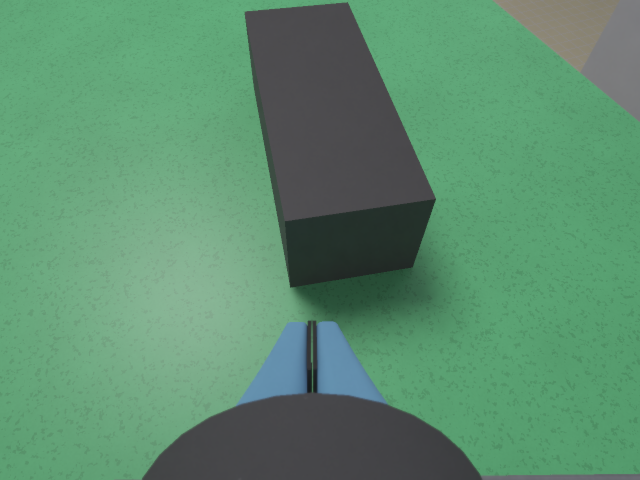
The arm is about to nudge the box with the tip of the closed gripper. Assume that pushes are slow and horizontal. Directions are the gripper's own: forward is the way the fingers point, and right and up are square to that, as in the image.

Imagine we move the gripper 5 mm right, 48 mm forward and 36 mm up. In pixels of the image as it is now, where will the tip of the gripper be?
[325, 188]

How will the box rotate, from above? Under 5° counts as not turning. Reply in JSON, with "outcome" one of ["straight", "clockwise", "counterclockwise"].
{"outcome": "straight"}

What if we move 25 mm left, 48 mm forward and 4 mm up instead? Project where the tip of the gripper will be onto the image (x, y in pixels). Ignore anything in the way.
[249, 266]

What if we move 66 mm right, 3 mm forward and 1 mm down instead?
[519, 331]

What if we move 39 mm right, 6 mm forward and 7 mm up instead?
[433, 305]
